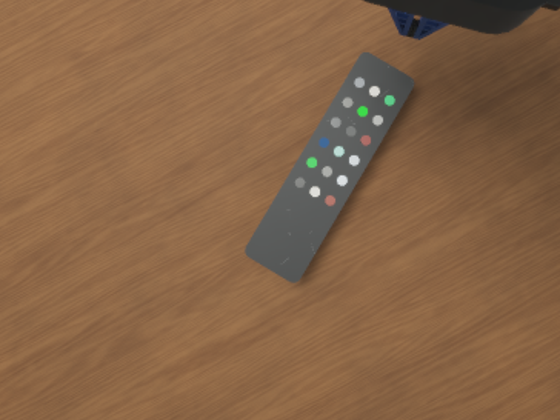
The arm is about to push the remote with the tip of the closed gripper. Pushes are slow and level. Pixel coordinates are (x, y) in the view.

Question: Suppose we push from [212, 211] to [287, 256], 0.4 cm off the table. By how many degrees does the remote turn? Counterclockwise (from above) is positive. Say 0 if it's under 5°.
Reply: 19
